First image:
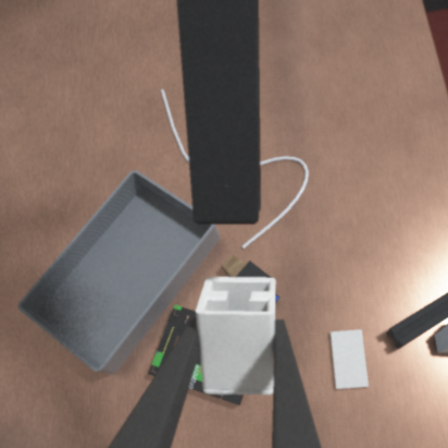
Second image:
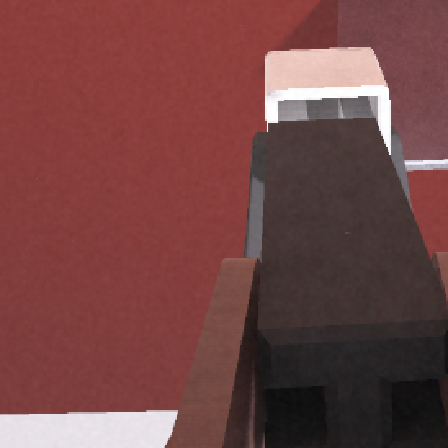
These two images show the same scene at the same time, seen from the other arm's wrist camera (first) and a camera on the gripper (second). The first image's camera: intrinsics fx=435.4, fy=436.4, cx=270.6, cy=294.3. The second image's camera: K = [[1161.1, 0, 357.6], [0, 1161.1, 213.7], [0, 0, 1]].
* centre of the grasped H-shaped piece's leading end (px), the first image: [229, 217]
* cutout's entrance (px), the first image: [238, 294]
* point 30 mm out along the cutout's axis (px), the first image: [234, 204]
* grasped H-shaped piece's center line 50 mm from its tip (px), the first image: [221, 26]
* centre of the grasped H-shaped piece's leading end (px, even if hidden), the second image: [323, 170]
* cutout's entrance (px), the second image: [329, 147]
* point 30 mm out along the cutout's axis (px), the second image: [338, 201]
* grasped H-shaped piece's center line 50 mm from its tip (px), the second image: [336, 261]
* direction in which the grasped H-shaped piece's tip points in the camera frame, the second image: [-0.06, -0.28, 0.96]
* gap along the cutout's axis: 24.8 mm
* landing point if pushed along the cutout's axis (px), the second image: [317, 128]
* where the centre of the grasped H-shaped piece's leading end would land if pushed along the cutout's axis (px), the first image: [232, 288]
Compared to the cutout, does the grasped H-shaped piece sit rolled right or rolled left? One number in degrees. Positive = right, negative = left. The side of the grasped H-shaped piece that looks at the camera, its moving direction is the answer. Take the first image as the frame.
0
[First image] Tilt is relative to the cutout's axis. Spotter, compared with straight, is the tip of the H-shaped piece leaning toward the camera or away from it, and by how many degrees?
Toward the camera, 5°
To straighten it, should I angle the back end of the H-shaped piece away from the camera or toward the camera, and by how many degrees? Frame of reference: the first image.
Toward the camera, 5 degrees
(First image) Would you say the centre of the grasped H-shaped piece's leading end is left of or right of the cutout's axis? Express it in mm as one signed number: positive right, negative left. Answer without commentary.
-1.8
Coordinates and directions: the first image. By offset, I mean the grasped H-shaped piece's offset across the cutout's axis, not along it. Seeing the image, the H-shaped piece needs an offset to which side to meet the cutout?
The right
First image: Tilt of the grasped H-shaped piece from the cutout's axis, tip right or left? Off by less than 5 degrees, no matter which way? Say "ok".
ok
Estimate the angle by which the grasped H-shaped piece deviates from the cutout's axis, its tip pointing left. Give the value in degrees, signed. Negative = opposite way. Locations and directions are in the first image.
0
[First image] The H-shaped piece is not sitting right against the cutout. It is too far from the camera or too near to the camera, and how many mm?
Too far from the camera, by 4.2 mm.
